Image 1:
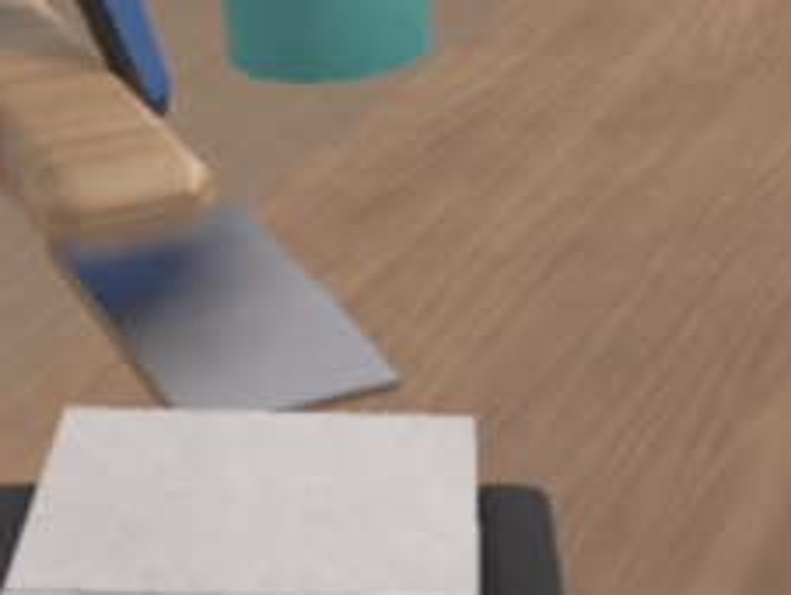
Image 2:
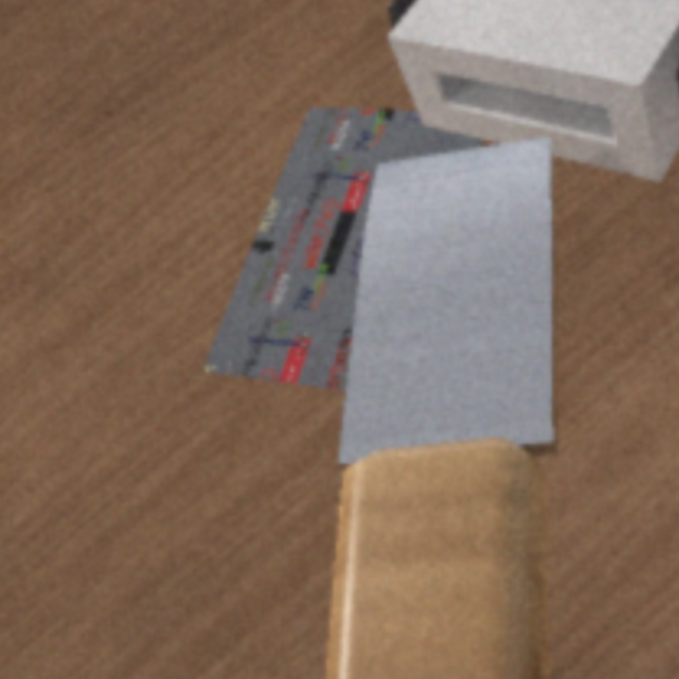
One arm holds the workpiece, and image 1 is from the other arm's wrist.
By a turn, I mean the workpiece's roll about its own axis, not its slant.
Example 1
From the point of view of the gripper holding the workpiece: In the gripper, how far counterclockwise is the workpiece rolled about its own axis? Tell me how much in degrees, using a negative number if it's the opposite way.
10
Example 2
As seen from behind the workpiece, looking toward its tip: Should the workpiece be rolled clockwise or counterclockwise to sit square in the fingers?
Clockwise
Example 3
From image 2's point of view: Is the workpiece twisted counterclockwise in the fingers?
Yes
